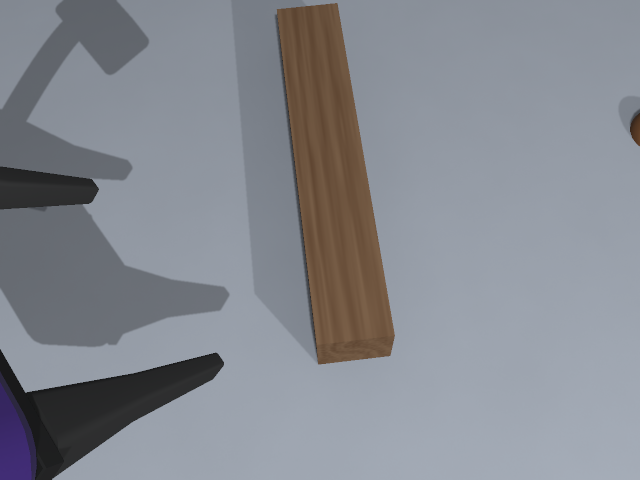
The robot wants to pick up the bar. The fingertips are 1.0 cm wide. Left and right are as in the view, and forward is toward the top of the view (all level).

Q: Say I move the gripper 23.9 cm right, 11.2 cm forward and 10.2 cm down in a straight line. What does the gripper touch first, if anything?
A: The table
